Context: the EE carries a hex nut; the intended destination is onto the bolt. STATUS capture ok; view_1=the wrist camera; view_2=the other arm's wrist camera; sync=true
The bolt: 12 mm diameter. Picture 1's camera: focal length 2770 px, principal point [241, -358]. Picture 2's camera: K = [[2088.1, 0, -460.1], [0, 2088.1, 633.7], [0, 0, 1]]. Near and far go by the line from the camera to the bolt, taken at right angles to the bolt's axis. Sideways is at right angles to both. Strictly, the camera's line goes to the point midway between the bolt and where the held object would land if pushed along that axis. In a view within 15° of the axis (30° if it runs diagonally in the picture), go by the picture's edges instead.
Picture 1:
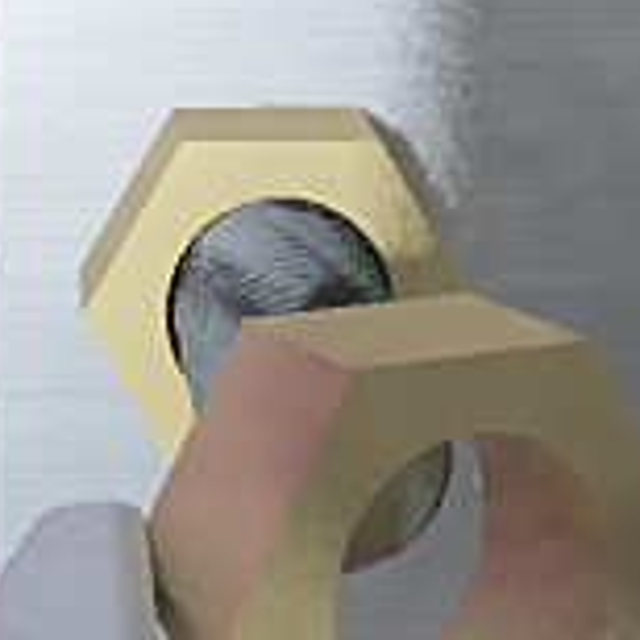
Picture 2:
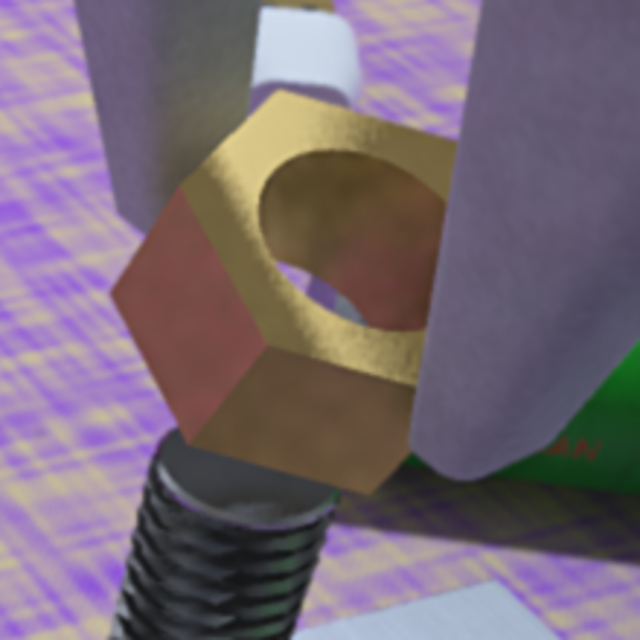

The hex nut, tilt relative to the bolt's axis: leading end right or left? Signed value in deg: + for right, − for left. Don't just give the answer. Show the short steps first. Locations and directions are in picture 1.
Leading end at [355, 526]
10 mm back along its center line: [473, 592]
If it were straight, that would be at [386, 611]
The difference has a component of 88.9 px right
At about 24.96 px/mm, that's 88.9 / 24.96 = 3.6 mm
Its tail end leans asin(3.6 / 10) = 21° that way, so its leading end points left
Answer: -21
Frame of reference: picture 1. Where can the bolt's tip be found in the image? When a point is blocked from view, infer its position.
[331, 457]
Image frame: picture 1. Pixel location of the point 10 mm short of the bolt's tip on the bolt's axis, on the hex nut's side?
[357, 530]
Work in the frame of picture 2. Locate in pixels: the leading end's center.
[281, 345]
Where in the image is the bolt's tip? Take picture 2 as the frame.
[248, 464]
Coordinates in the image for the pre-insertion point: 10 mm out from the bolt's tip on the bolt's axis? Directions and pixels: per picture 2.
[286, 332]
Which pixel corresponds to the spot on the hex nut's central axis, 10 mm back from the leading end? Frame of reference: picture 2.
[365, 240]
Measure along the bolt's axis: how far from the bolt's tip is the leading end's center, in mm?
9.1 mm
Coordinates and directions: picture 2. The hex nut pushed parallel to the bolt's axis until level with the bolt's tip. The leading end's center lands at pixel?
[247, 465]
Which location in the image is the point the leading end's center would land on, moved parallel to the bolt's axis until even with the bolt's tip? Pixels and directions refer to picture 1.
[332, 459]
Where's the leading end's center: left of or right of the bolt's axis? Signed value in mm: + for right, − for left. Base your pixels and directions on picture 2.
-0.1
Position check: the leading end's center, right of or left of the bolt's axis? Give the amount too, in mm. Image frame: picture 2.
left, 0.1 mm
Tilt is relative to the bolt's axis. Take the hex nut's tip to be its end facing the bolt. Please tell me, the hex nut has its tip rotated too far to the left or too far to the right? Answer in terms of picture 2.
Too far to the left.
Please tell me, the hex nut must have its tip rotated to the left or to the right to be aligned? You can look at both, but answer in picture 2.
To the right.
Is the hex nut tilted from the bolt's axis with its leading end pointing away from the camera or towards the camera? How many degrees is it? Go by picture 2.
away, 14 degrees
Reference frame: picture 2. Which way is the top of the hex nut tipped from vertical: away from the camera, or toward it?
toward
